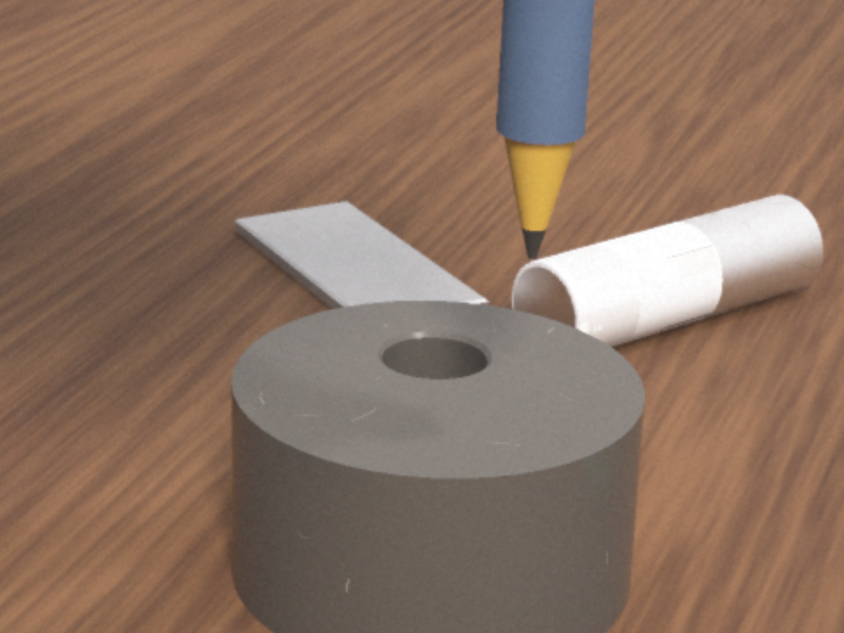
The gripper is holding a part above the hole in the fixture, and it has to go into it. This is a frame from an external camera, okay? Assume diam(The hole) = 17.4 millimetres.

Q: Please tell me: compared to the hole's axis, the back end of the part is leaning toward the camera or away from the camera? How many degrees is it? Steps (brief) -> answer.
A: Leading end at [532, 257]
30 mm back along its center line: [545, 59]
If it were straight, that would be at [543, 59]
The difference has a component of 0.4 px toward the camera
At about 2.06 px/mm, that's 0.4 / 2.06 = 0.2 mm
Its back end leans asin(0.2 / 30) = 0° that way
So: 0°
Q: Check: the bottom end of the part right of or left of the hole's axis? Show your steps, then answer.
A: Leading end at [532, 257], hole at [434, 354]
Gap along the axis ≈ 31.7 mm
Pushed straight in, it lands at [521, 452]
Its miss has a component of 90.7 px right
Scale that way ≈ 6.35 px/mm
Offset = 90.7 / 6.35 = 14.3 mm
So: right
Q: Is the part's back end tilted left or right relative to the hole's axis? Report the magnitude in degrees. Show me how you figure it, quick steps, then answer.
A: Leading end at [532, 257]
30 mm back along its center line: [545, 59]
If it were straight, that would be at [543, 59]
The difference has a component of 1.9 px right
At about 7.16 px/mm, that's 1.9 / 7.16 = 0.3 mm
Its back end leans asin(0.3 / 30) = 1° that way, so its leading end points left
So: 1° right
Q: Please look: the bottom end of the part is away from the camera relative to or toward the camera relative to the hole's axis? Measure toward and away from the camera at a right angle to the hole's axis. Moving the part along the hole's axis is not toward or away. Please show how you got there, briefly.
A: Leading end at [532, 257], hole at [434, 354]
Gap along the axis ≈ 31.7 mm
Pushed straight in, it lands at [521, 452]
Its miss has a component of 93.1 px toward the camera
Scale that way ≈ 2.75 px/mm
Offset = 93.1 / 2.75 = 33.9 mm
So: toward
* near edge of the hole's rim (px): [432, 377]
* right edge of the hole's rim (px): [487, 357]
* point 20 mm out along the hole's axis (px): [439, 242]
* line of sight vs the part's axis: 68°
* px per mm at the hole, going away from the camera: 2.5
